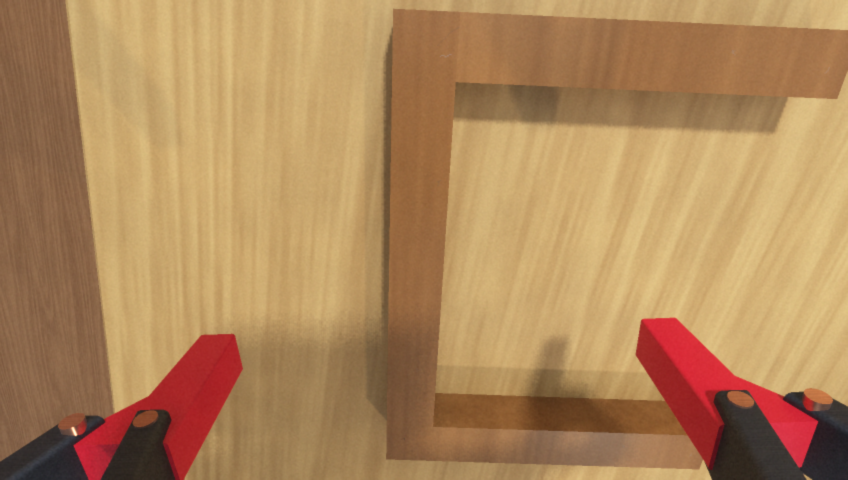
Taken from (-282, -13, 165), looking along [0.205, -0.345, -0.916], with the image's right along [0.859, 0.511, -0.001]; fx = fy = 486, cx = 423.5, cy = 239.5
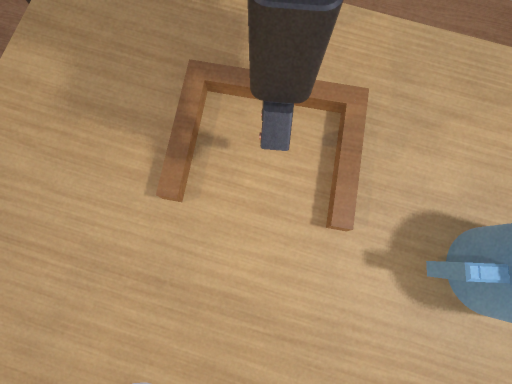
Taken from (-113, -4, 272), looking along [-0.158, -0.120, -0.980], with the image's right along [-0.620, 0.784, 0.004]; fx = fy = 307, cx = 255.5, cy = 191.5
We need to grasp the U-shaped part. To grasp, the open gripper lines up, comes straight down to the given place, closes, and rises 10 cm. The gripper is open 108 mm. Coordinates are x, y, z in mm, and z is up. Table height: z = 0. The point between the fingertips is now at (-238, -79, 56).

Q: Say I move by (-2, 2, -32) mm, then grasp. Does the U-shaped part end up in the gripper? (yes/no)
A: no

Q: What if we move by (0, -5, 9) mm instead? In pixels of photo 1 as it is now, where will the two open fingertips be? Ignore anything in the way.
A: (218, 388) and (638, 374)
